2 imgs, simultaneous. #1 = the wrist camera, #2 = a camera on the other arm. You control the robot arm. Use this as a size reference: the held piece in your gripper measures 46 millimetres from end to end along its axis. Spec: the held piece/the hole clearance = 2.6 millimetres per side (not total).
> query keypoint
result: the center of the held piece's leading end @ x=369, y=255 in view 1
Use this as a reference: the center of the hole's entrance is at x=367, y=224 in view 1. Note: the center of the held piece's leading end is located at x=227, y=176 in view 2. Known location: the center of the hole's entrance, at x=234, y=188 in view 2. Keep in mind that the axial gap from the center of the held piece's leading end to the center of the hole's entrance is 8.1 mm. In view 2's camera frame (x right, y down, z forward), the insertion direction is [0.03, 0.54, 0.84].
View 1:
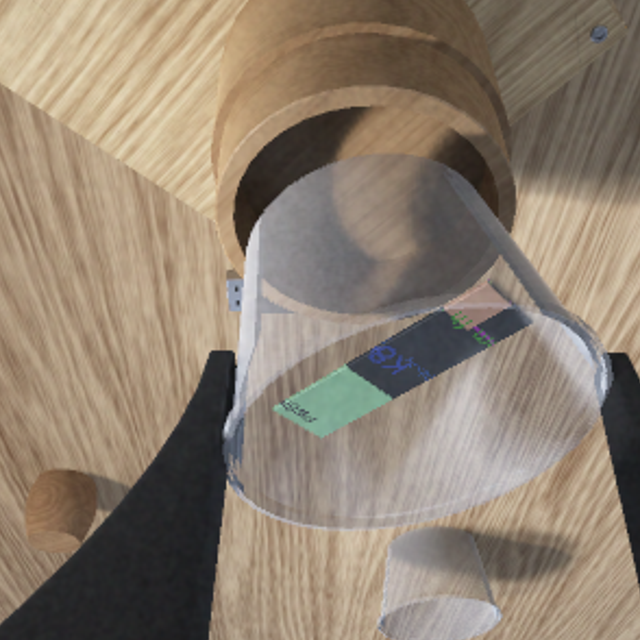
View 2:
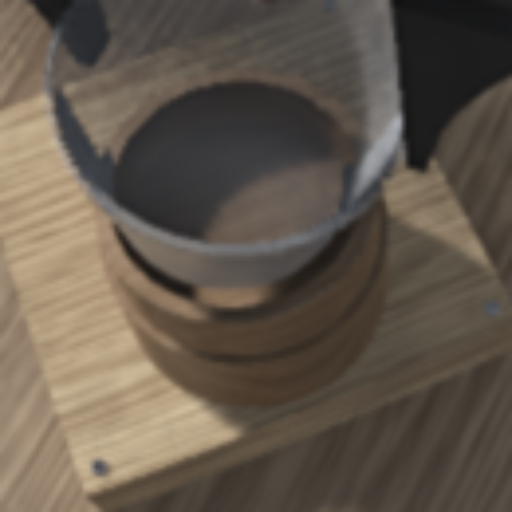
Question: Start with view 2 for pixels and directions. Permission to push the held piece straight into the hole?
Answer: No. Tilt the held piece's rear end 6 degrees left and 6 degrees to the far side, pivoting on its leading end. Then push it straight in.
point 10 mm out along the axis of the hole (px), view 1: x=369, y=256
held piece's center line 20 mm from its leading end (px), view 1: x=389, y=327
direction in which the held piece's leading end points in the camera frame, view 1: [-0.21, -0.79, 0.57]
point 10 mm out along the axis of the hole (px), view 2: x=230, y=166
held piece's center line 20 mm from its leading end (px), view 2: x=229, y=136
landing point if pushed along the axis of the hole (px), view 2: x=231, y=193
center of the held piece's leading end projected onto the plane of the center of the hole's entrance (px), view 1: x=367, y=229
